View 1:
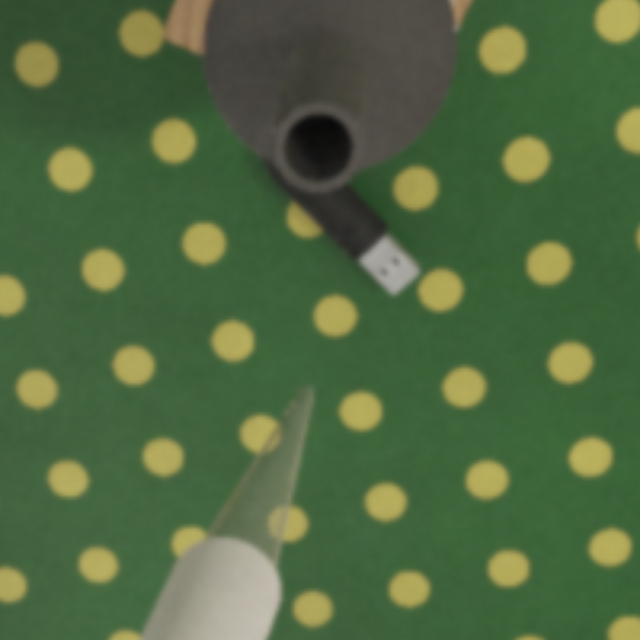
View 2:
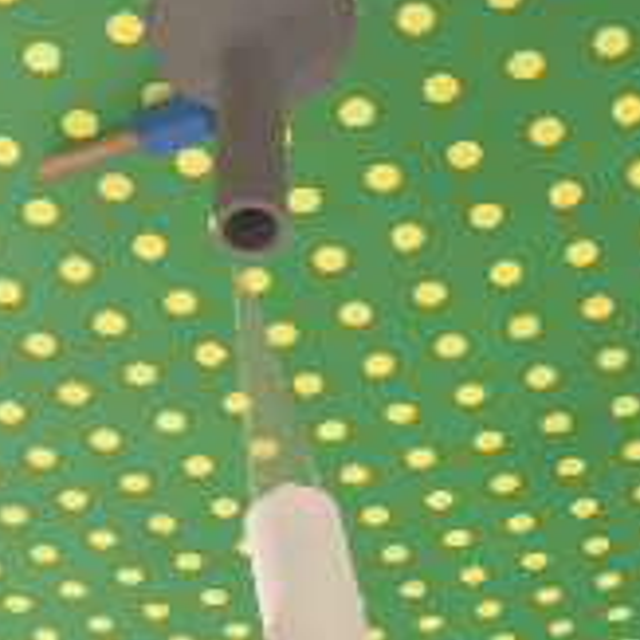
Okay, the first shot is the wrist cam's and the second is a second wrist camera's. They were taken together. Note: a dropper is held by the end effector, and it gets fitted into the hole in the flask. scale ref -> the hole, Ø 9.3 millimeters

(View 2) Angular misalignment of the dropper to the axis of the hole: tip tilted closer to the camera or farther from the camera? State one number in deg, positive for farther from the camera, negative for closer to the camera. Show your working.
Tip at (238, 269)
50 mm back along its center line: (295, 537)
If it were straight, that would be at (238, 557)
The difference has a component of 15.1 px closer to the camera
At about 5.35 px/mm, that's 15.1 / 5.35 = 2.8 mm
Its tail end leans asin(2.8 / 50) = 3° that way, so its tip points farther from the camera
So: 3
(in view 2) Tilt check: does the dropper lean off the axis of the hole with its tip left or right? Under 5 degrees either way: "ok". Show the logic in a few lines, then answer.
Tip at (238, 269)
50 mm back along its center line: (295, 537)
If it were straight, that would be at (238, 557)
The difference has a component of 57.3 px right
At about 8.68 px/mm, that's 57.3 / 8.68 = 6.6 mm
Its tail end leans asin(6.6 / 50) = 8° that way, so its tip points left
So: left
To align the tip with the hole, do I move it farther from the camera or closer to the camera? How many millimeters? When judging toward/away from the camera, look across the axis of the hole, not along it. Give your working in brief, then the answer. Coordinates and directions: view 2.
View 2: tip at (238, 269), hole at (251, 229)
View 1: tip at (306, 392), hole at (318, 147)
Let g be the gap along the axis, d the offset away from view 2's camera, and s the offset to the right in view 2
s ≈ -2.0 mm
In view 2 it looks 5.5 mm out along the axis: 0.64 g + 0.77 d = 5.5
In view 1 it looks 29.3 mm out along the axis: 0.25 g - 0.97 d - 0.01 s = 29.3
Solving: g = 34.3 mm, d = -21.4 mm
So: 21.4 mm farther
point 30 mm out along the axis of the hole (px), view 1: (311, 211)
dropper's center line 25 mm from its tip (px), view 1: (268, 485)
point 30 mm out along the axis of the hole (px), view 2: (252, 357)
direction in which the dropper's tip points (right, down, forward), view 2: [-0.19, -0.72, 0.66]
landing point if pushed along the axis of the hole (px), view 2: (239, 124)
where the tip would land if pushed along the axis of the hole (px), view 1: (315, 299)
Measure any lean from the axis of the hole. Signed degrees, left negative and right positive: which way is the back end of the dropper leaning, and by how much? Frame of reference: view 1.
-8°
